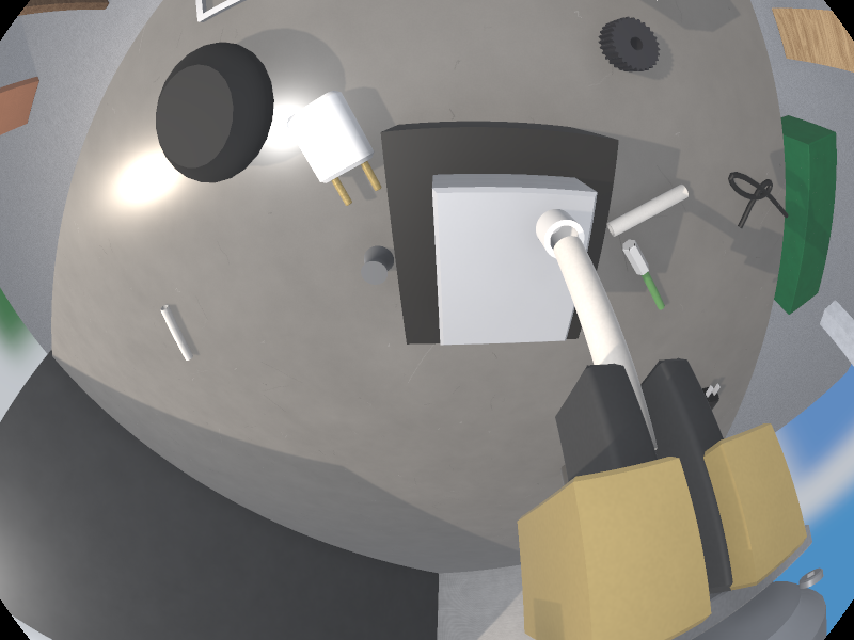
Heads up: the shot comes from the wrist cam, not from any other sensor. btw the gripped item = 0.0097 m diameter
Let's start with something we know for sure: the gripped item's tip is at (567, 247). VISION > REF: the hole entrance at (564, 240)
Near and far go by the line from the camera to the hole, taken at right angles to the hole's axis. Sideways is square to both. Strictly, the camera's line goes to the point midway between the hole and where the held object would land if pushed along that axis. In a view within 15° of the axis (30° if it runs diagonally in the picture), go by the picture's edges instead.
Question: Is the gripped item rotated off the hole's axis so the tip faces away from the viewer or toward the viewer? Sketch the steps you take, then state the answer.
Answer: If it were straight, the gripped item would be seen about 33° from end-on
It's seen about 50° from end-on
Its back end leans 50 - 33 = 17° away from the viewer, so its tip points toward the viewer
So: toward

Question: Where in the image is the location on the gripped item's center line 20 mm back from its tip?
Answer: (589, 298)

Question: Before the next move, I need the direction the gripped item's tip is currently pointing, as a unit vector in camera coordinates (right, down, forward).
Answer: [-0.05, -0.83, 0.55]

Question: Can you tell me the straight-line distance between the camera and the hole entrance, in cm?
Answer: 10.5 cm

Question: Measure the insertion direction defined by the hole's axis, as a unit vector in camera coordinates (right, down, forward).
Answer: [0.04, -0.62, 0.79]

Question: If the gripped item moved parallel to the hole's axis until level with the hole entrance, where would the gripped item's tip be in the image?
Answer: (564, 242)

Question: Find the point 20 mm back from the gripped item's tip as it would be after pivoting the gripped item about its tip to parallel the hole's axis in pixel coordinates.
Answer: (592, 280)
